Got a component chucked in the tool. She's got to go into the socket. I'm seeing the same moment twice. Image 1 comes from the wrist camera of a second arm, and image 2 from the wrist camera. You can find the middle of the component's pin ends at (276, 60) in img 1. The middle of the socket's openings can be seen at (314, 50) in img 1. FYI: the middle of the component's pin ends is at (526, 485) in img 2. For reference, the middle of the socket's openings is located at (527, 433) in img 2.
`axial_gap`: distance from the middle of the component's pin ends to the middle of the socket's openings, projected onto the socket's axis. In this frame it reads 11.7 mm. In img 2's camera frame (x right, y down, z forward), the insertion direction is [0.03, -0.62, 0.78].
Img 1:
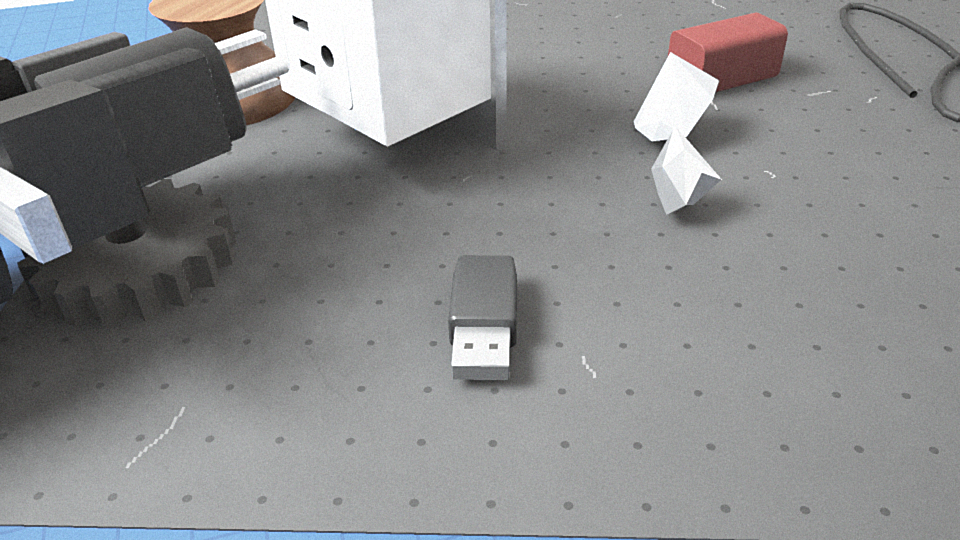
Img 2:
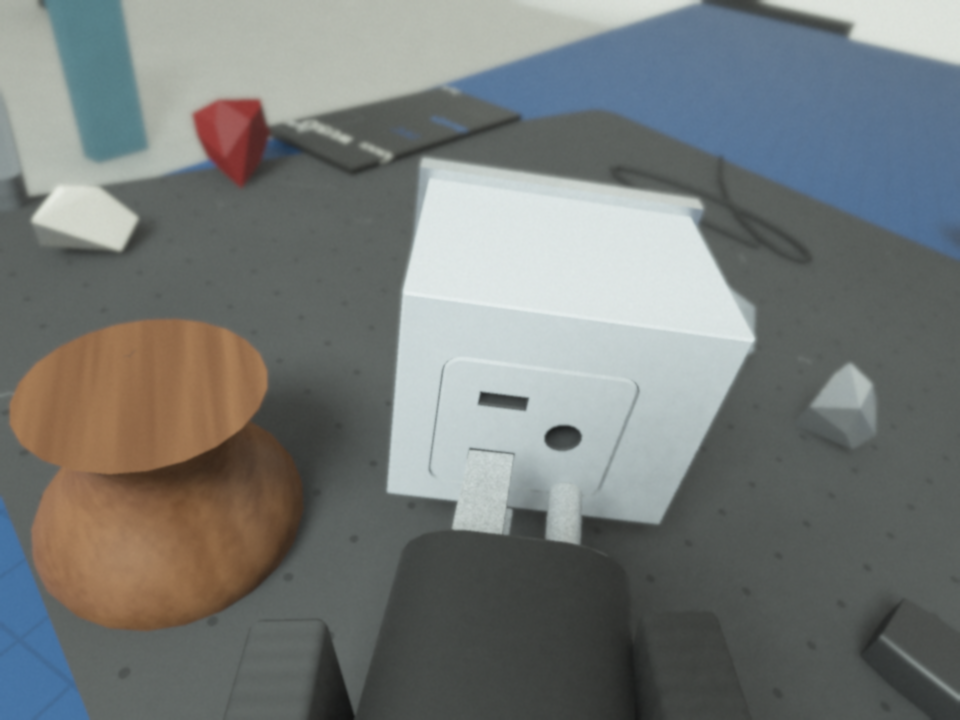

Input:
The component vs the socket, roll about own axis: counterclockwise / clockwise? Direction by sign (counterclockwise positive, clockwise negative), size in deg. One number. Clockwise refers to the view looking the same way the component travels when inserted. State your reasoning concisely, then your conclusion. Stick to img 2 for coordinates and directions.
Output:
Across its tip, its midline runs from (471, 479) to (581, 492)
Matched to the socket, that would run from (472, 474) to (580, 497)
So it's rolled about 9° counterclockwise
So: +9
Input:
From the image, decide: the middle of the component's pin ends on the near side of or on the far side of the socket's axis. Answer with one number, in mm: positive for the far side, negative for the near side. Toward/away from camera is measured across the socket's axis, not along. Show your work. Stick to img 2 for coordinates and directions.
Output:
Img 2: tip at (526, 485), socket at (527, 433)
Img 1: tip at (276, 60), socket at (314, 50)
Let g be the gap along the axis, d the offset away from img 2's camera, and s the offset to the right in img 2
s ≈ -0.6 mm
In img 2 it looks 7.7 mm out along the axis: 0.71 g + 0.71 d = 7.7
In img 1 it looks -1.0 mm across the axis (down is positive): 0.97 d + 0.23 s = -1.0
Solving: g = 11.7 mm, d = -0.9 mm
So: -0.9
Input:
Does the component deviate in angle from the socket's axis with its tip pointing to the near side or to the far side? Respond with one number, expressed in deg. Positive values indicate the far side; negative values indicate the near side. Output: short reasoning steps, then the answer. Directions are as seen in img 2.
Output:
If it were straight, the component would be seen about 50° from end-on
It's seen about 52° from end-on
Its tail end leans 52 - 50 = 2° to the far side, so its tip points to the near side
So: -2
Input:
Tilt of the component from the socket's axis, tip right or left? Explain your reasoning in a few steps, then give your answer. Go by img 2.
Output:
Tip at (526, 485)
30 mm back along its center line: (500, 697)
If it were straight, that would be at (533, 695)
The difference has a component of 33.4 px left
At about 8.96 px/mm, that's 33.4 / 8.96 = 3.7 mm
Its tail end leans asin(3.7 / 30) = 7° that way, so its tip points right
So: right
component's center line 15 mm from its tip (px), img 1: (225, 78)
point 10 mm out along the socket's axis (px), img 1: (284, 61)
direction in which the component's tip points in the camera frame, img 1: [0.79, -0.44, 0.43]
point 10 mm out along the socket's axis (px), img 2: (529, 480)
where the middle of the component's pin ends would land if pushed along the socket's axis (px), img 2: (524, 430)
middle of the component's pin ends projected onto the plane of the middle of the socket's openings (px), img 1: (312, 47)
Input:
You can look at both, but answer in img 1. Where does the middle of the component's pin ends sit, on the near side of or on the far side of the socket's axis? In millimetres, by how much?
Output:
far side, 0.4 mm
